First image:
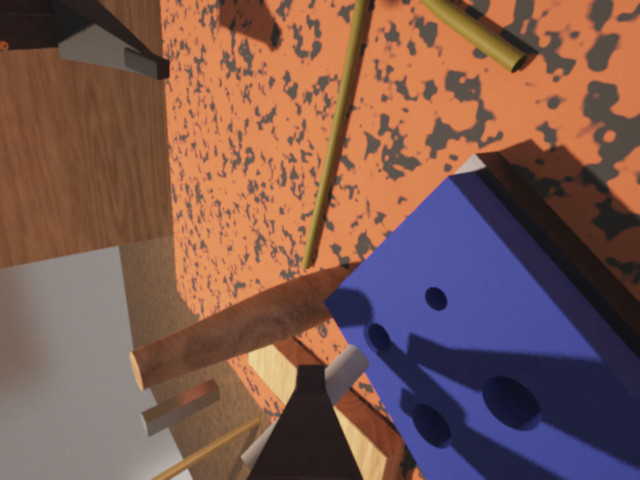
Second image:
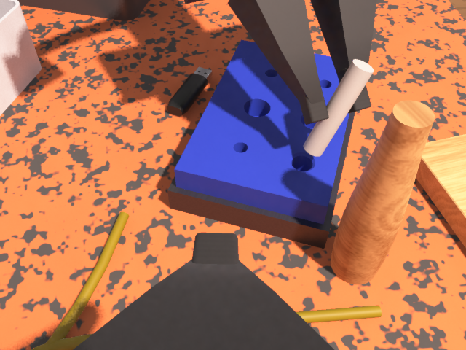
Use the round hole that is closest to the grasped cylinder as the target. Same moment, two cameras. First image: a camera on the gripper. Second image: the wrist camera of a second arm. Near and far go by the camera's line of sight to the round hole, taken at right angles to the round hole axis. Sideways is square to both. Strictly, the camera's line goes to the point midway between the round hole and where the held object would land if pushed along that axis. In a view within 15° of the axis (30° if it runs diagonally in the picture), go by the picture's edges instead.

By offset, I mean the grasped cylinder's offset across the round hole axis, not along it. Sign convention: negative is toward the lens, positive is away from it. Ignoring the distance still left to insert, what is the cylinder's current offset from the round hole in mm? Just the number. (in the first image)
4.2
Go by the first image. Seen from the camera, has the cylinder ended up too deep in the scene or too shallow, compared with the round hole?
Too deep
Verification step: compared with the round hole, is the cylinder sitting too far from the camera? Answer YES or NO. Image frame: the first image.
YES
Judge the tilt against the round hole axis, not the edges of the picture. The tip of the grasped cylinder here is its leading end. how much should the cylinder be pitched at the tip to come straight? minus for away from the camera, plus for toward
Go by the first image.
-16°
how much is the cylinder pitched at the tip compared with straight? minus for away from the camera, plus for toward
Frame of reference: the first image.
+16°
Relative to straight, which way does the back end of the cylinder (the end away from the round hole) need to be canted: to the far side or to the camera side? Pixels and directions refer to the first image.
Camera side
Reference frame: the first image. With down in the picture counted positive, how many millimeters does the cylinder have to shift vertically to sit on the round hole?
-2.2 mm
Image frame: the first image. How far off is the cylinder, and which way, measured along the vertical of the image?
2.2 mm toward the bottom
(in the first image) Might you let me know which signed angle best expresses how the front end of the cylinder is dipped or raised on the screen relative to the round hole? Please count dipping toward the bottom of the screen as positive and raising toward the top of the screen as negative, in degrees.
-15°
